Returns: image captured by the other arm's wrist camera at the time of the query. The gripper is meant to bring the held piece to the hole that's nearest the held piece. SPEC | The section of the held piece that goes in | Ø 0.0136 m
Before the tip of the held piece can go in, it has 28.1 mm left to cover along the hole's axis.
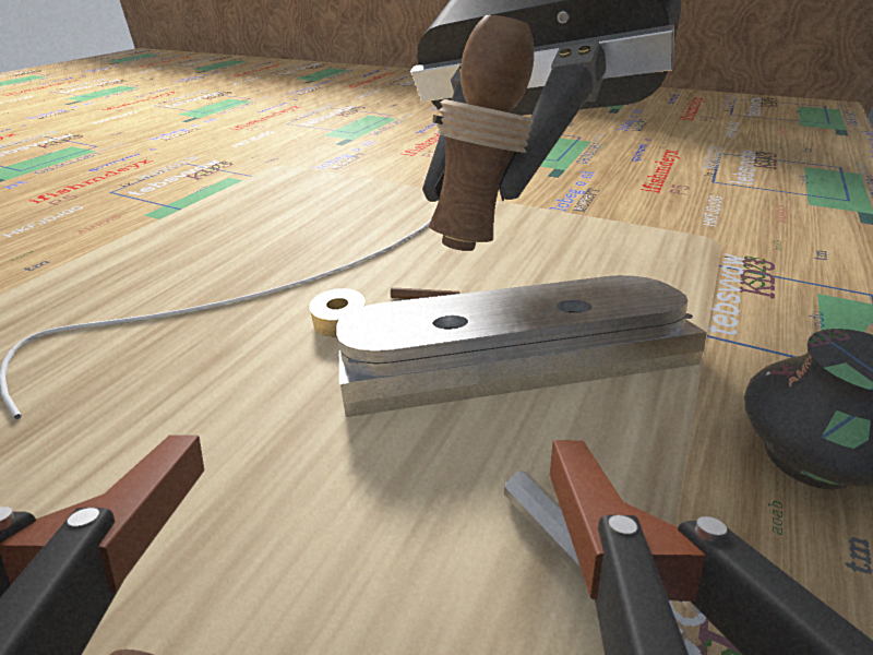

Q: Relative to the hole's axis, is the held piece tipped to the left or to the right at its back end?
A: right
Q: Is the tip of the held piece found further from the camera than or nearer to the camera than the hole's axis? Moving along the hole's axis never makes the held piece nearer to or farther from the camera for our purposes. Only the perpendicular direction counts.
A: further
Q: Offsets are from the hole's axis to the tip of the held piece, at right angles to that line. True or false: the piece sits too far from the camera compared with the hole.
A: True
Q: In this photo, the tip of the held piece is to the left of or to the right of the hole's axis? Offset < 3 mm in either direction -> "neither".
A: right
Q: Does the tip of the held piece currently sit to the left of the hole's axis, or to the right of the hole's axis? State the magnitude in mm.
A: 4.7 mm right
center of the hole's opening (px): x=450, y=322
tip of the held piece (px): x=458, y=246
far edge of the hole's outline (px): x=450, y=315
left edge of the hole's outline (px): x=432, y=323
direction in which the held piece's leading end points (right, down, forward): [-0.19, 0.90, 0.39]
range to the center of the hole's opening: 21.3 cm
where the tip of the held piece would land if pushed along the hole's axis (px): x=461, y=311
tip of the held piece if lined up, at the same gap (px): x=446, y=254
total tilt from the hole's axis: 14.7°
